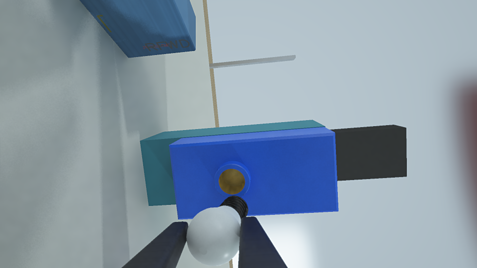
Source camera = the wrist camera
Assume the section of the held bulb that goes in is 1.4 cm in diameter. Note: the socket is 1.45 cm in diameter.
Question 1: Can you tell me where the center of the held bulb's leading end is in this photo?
(235, 207)

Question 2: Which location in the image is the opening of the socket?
(231, 181)

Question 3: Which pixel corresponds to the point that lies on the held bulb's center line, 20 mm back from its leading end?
(221, 226)

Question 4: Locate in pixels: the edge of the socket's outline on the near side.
(235, 169)

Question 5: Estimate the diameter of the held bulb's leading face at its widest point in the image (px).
27

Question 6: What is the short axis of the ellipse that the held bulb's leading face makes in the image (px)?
23

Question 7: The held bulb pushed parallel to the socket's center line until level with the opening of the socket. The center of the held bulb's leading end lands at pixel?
(237, 199)

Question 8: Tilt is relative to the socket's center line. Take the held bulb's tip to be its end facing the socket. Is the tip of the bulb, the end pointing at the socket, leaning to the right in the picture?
Yes

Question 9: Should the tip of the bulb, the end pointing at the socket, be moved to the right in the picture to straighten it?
No

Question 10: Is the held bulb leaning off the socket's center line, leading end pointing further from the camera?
no

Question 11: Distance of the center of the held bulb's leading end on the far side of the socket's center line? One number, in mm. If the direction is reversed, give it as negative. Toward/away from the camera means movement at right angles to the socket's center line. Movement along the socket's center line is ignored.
+9

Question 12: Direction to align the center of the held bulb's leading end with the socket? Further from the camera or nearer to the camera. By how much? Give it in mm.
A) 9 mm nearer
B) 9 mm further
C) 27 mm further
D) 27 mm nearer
A
